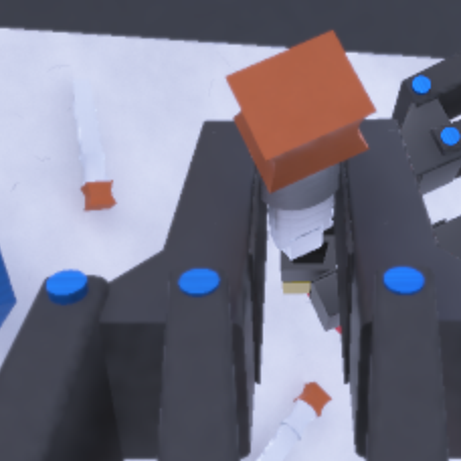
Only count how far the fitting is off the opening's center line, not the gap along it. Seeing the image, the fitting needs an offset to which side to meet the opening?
The right
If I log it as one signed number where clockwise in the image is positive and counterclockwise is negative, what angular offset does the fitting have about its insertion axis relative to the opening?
-25°
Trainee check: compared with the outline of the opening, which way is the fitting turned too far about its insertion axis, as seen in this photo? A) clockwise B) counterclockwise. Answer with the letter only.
B
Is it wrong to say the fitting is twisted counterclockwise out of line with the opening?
No
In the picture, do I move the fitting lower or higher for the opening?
Move it higher in the picture.
